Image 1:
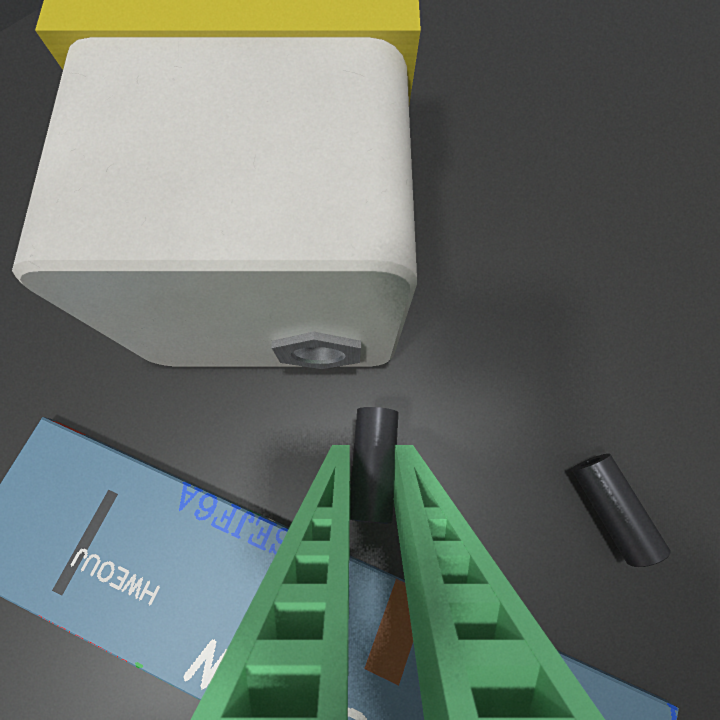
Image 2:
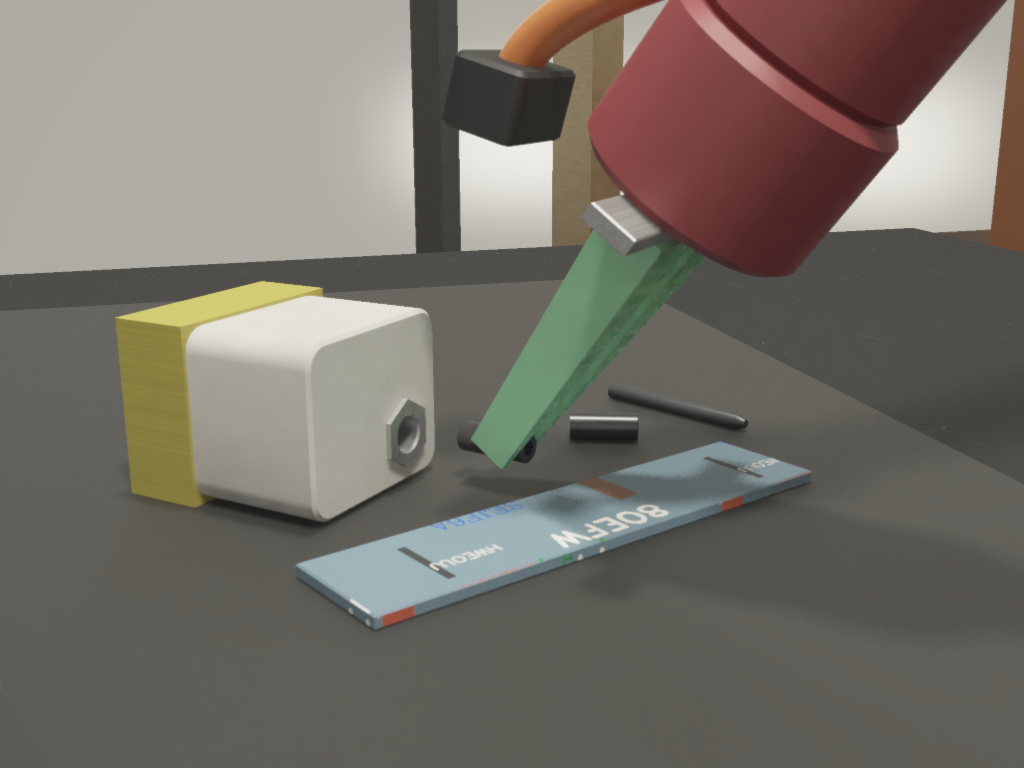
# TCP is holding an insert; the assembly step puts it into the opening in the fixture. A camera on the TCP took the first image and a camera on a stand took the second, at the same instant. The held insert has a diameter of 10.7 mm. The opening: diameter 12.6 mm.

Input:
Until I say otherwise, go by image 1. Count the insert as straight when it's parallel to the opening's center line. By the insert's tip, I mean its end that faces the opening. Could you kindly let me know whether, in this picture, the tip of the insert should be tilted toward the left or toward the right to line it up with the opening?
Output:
The tip should be tilted toward the left.

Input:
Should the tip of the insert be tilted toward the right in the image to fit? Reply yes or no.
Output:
no

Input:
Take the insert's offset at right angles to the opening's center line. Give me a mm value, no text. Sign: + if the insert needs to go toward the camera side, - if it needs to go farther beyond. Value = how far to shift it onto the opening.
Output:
2.7

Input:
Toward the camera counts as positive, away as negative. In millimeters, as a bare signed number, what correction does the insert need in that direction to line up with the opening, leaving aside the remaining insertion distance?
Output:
2.7
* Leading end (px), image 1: [377, 411]
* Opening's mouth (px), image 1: [318, 356]
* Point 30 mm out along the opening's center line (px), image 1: [315, 475]
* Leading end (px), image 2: [465, 435]
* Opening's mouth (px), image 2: [408, 433]
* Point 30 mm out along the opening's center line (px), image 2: [483, 446]
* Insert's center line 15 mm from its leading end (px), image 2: [500, 442]
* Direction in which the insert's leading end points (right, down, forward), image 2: [-0.83, -0.15, 0.54]
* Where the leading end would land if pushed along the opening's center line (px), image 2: [432, 429]
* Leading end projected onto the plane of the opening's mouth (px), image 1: [376, 359]

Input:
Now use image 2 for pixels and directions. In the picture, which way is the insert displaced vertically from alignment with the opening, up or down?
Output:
Up
